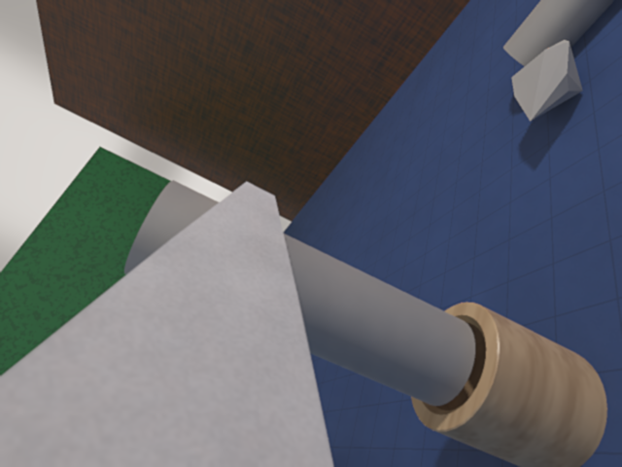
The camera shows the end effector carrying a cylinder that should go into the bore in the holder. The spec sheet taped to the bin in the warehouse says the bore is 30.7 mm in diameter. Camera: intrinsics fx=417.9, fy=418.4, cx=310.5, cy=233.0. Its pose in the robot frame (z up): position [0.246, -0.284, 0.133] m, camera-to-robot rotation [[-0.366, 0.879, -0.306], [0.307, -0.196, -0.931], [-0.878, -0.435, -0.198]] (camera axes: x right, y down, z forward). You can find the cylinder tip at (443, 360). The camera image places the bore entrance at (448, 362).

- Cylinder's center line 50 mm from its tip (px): (314, 301)
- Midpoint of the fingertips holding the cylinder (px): (232, 243)
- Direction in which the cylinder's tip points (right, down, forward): [0.88, 0.43, 0.20]
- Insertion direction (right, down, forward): [0.88, 0.43, 0.20]
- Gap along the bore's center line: 2.2 mm
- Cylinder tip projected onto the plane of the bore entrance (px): (448, 362)
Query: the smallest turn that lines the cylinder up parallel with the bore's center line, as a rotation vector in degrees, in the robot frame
[0, 0, 0]
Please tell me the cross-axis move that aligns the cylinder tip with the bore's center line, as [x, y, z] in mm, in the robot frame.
[-0.1, -0.1, 0.0]
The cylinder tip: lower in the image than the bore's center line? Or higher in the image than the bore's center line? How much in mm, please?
Lower, 0.1 mm
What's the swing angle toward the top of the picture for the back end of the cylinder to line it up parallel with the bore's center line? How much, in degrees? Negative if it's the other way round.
0.1
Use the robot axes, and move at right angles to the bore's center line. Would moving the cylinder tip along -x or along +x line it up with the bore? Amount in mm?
-x, 0.1 mm
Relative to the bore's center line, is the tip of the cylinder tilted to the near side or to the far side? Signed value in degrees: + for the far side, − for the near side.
-0.2
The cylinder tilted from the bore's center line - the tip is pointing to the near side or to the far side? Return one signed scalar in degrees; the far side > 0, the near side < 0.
-0.2
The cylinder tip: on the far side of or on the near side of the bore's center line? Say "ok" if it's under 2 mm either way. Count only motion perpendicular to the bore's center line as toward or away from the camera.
ok
